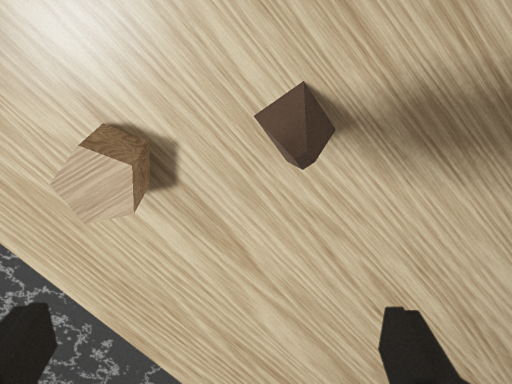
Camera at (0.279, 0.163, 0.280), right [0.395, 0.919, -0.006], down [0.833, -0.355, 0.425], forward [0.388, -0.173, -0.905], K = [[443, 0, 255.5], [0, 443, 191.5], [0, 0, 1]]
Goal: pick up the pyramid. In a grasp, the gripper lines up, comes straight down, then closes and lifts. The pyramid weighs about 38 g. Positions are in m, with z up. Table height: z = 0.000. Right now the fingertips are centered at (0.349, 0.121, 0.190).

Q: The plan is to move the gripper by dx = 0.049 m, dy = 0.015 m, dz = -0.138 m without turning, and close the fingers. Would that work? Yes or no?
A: No
